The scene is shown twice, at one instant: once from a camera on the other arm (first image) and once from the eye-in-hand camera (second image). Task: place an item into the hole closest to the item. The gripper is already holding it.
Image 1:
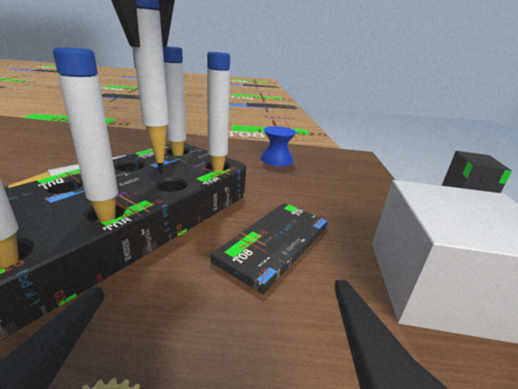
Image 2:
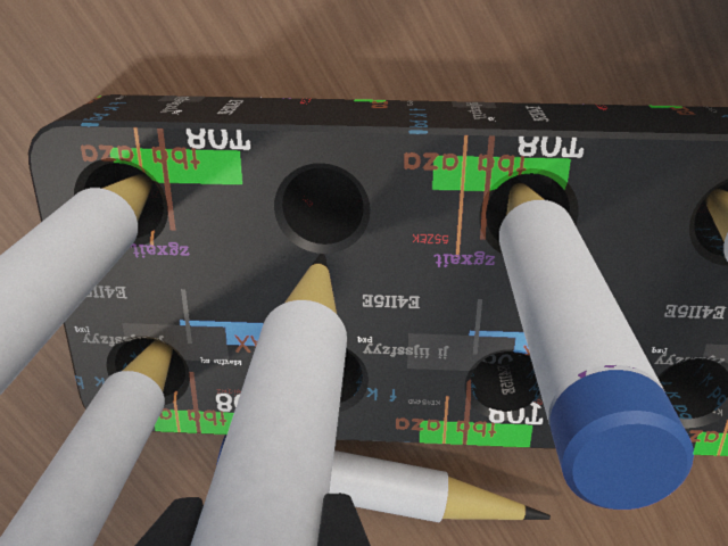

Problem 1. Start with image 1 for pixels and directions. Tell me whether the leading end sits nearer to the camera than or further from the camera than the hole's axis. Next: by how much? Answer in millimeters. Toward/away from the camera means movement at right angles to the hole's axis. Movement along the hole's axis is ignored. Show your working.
Image 1: leading end at (161, 173), hole at (171, 184)
Image 2: leading end at (322, 256), hole at (322, 209)
Let g be the gap along the axis, d the offset away from image 1's camera, and s the offset to the right in image 1
s ≈ -5.6 mm
In image 1 it looks 7.4 mm out along the axis: 0.9 g + 0.44 d + 0.01 s = 7.4
In image 2 it looks 9.4 mm out along the axis: 0.38 g + 0.87 d - 0.32 s = 9.4
Solving: g = 5.1 mm, d = 6.5 mm
Answer: 6.5 mm further
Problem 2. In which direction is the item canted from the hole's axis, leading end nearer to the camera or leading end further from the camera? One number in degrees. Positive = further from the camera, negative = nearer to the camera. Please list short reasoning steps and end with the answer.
If it were straight, the item would be seen about 66° from end-on
It's seen about 65° from end-on
Its back end leans 66 - 65 = 1° nearer to the camera, so its leading end points further from the camera
Answer: 1
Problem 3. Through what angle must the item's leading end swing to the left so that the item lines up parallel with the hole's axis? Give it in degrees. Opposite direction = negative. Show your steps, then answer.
Leading end at (161, 173)
50 mm back along its center line: (152, 92)
If it were straight, that would be at (154, 92)
The difference has a component of 1.5 px to the left
At about 1.89 px/mm, that's 1.5 / 1.89 = 0.8 mm
Its back end leans asin(0.8 / 50) = 1° that way, so its leading end points to the right
Answer: 1
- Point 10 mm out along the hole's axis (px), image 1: (170, 170)
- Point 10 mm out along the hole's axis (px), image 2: (316, 227)
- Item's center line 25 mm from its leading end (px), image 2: (309, 315)
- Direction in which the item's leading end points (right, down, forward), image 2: [0.03, -0.45, 0.89]
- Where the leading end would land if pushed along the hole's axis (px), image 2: (324, 246)
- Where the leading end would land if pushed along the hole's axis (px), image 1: (162, 180)
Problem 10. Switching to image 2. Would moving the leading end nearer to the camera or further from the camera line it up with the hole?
Nearer
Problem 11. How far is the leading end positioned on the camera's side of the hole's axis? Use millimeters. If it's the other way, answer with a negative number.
-8.2
